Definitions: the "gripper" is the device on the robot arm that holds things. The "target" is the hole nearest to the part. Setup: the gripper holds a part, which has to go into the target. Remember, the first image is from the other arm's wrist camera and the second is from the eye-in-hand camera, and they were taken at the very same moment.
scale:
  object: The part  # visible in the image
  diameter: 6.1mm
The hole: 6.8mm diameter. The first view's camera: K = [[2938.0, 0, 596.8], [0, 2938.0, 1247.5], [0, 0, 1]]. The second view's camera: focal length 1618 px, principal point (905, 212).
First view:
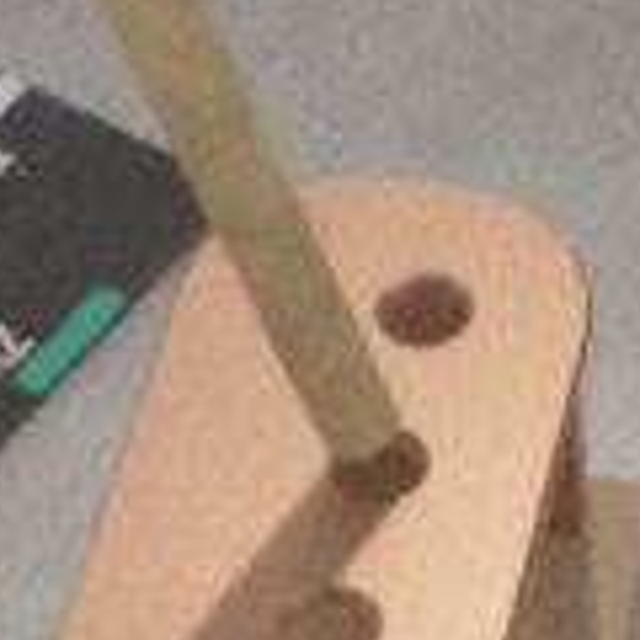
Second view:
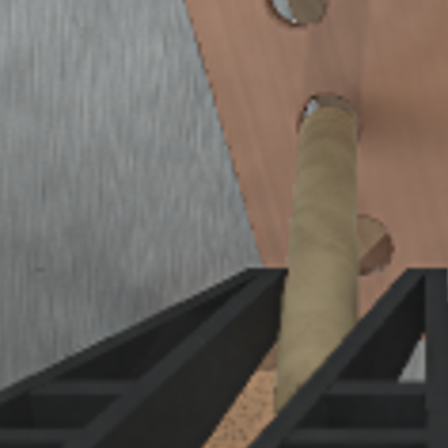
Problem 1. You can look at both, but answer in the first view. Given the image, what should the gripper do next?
Swing the part's back end 15° right and 10° toward the camera, pivoting on its tip. Shift the part 0.7 mm right. Then slide it straight in.
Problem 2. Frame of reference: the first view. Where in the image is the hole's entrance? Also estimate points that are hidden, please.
(379, 463)
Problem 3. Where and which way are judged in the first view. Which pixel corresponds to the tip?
(365, 437)
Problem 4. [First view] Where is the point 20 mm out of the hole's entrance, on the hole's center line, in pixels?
(348, 257)
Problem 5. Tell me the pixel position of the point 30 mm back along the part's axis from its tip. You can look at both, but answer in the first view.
(190, 82)
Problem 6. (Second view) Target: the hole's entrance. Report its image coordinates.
(329, 124)
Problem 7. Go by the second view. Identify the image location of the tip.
(328, 130)
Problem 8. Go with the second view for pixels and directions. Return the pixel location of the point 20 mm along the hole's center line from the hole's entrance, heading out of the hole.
(264, 176)
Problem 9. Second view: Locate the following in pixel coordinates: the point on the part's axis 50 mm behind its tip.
(321, 295)
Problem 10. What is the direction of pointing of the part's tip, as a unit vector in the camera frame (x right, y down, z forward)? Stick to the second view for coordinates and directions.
[-0.31, -0.33, 0.89]
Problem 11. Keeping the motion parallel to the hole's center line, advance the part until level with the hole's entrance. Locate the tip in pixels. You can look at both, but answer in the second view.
(335, 125)
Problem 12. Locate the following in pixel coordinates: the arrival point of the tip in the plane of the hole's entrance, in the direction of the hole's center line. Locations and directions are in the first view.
(369, 460)
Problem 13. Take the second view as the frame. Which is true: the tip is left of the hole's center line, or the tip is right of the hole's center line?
Right
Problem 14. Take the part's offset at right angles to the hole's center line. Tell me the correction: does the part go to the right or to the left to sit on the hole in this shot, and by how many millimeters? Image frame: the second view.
To the left, 0.8 millimeters
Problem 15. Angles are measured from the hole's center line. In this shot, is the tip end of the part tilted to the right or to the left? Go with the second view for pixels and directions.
It's tilted to the left.
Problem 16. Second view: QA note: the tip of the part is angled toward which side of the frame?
Left
